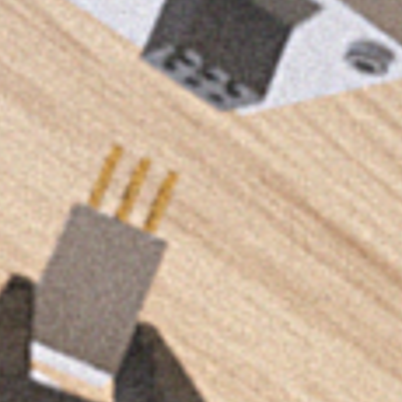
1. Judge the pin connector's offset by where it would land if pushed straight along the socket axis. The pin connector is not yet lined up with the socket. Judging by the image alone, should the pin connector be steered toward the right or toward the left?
Toward the right
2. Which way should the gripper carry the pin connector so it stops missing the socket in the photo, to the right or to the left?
It should carry it to the right.
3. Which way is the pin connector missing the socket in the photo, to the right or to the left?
It's missing it to the left.
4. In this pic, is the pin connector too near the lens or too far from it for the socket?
Too far
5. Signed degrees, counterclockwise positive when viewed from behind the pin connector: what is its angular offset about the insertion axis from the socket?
+21.5
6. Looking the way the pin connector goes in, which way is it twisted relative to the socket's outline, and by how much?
Counterclockwise, 21.5°
